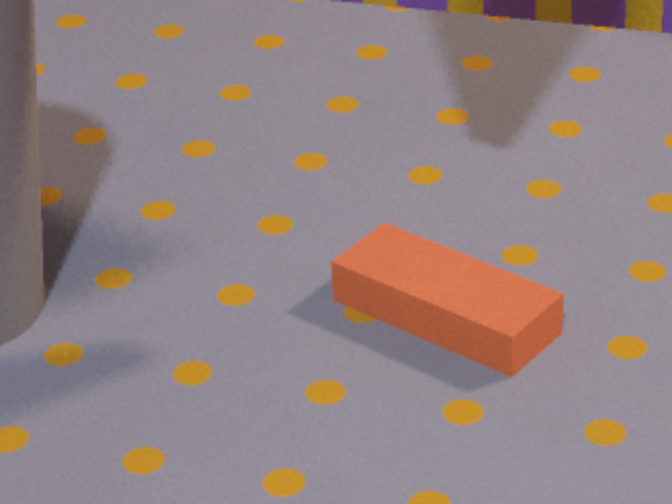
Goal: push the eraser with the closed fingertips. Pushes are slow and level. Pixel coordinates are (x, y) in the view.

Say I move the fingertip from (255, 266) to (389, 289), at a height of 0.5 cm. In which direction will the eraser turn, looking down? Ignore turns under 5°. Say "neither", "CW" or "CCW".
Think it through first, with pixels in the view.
In the view, it goes mostly right.
The center of mass is at (445, 297).
The push's line passes through the center of mass.
Pushing right, through the center of mass, slides it with almost no turn.
Answer: neither
